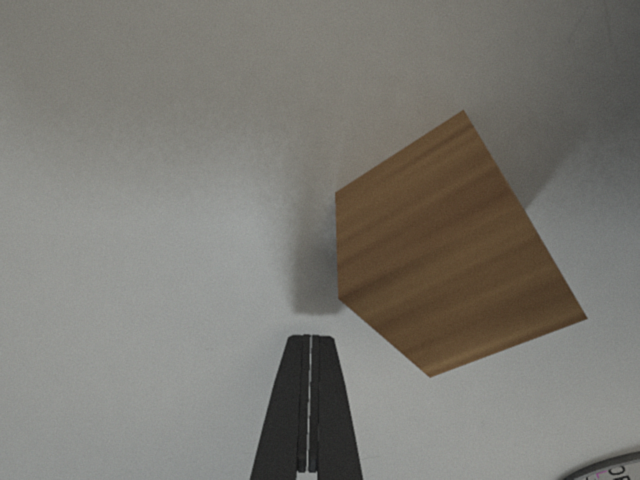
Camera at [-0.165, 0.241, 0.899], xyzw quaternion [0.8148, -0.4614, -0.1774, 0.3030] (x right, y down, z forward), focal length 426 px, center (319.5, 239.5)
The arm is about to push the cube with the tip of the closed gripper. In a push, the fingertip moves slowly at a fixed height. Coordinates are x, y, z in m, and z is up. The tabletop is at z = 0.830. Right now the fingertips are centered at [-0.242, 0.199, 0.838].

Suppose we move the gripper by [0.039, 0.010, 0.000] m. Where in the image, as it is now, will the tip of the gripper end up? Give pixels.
[371, 218]

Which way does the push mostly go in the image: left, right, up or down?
up

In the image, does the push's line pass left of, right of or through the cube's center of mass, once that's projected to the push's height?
Left of it

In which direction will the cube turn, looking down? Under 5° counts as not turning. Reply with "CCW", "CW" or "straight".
CW
